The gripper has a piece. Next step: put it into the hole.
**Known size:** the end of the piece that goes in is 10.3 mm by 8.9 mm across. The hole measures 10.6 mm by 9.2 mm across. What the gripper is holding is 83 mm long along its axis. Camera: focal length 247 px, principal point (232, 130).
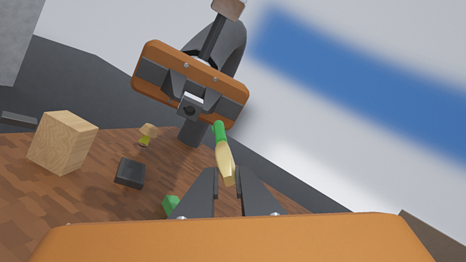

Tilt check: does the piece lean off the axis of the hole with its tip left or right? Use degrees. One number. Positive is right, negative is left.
0

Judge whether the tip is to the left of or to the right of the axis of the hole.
right

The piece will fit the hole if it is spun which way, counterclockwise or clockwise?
clockwise

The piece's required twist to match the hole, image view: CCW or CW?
CW

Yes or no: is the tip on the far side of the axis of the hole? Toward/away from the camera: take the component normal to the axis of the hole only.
yes

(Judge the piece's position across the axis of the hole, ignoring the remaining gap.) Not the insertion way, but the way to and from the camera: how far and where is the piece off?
12.0 mm too far from the camera

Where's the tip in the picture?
(218, 124)

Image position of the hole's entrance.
(189, 110)

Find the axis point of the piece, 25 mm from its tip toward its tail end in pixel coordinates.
(220, 136)

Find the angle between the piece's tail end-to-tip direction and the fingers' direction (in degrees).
10

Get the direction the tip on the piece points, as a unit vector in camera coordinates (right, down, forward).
[-0.12, -0.40, 0.91]

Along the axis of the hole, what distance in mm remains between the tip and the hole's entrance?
Unclear at this size: about 0 to 19 mm. A closer look would settle it.

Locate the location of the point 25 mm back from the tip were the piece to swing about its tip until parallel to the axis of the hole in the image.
(220, 136)

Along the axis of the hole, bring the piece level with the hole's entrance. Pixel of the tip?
(218, 122)
